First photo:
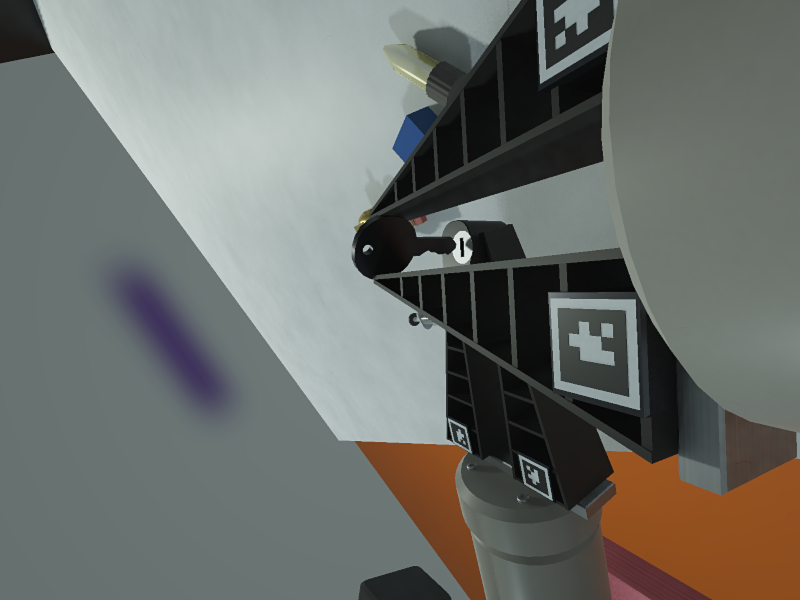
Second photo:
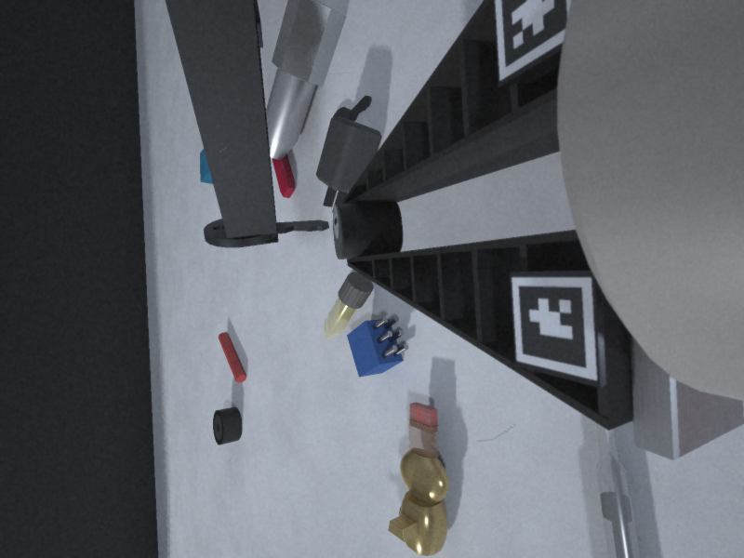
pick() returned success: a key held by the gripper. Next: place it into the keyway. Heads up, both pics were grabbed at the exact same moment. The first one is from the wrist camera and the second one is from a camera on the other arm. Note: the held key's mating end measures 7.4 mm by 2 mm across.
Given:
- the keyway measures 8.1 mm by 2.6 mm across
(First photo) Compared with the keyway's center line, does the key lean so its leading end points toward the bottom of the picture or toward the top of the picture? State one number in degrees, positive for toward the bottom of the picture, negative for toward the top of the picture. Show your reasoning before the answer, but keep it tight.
Leading end at x=454, y=245
30 mm back along its center line: x=390, y=247
If it were straight, that would be at x=390, y=246
The difference has a component of 1.1 px toward the bottom of the picture
At about 2.69 px/mm, that's 1.1 / 2.69 = 0.4 mm
Its back end leans asin(0.4 / 30) = 1° that way, so its leading end points toward the top of the picture
So: -1
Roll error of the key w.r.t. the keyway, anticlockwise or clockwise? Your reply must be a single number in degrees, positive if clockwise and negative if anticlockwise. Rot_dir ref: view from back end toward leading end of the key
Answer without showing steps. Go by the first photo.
30
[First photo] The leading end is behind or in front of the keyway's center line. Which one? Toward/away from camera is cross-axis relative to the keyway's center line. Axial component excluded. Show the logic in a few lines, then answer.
The first photo: leading end at x=454, y=245, keyway at x=462, y=247
The second photo: leading end at x=328, y=224, keyway at x=335, y=221
Let g be the gap along the axis, d the offset away from the first photo's camera, and s the offset downward in the first photo
s ≈ -0.7 mm
In the first photo it looks 3.0 mm out along the axis: 0.78 g + 0.62 d = 3.0
In the second photo it looks 1.2 mm across the axis (down is positive): 1.0 d - 0.09 s = 1.2
Solving: g = 2.9 mm, d = 1.1 mm
So: Behind
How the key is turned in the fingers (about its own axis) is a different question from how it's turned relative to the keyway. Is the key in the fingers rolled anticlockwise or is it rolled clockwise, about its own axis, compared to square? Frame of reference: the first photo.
Clockwise
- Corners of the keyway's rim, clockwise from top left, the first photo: x=459, y=237, x=463, y=237, x=464, y=256, x=460, y=257
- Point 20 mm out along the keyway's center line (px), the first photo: x=421, y=247
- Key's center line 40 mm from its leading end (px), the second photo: x=219, y=231
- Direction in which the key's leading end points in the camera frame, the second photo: [0.97, -0.09, 0.23]
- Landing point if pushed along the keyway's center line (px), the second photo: x=335, y=224
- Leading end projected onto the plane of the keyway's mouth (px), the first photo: x=460, y=245
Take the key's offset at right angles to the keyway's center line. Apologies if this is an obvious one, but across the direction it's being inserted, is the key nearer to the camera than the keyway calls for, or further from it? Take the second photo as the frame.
further
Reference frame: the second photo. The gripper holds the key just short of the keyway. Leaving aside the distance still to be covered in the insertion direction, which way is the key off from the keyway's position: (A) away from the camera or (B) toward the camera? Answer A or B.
A
